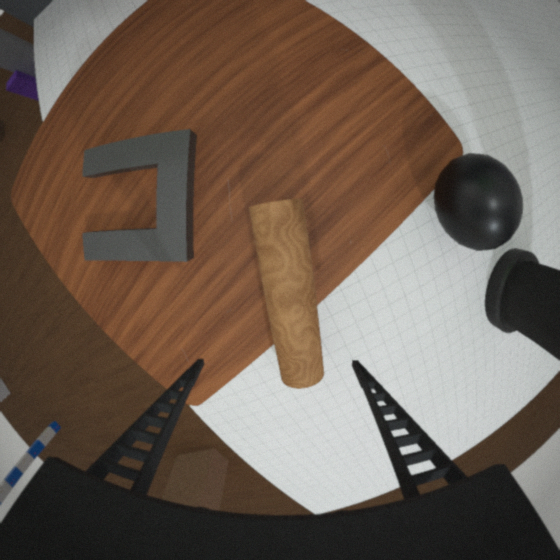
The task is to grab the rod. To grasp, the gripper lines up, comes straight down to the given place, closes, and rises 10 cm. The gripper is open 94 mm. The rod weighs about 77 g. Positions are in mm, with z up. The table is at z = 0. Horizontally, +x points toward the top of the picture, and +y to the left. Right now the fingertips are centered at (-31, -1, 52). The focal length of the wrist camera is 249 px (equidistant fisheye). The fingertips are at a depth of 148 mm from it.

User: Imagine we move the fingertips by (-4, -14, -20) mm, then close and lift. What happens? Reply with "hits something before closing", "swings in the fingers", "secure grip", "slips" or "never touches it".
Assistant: slips

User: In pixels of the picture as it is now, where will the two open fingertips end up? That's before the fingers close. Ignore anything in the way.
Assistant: (231, 351) and (362, 351)

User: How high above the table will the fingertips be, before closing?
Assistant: 31 mm

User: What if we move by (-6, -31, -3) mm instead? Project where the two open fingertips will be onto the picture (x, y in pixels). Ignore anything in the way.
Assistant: (252, 369) and (391, 364)

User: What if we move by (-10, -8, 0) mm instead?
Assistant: (217, 374) and (360, 374)

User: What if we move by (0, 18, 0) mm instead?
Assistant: (179, 359) and (324, 364)
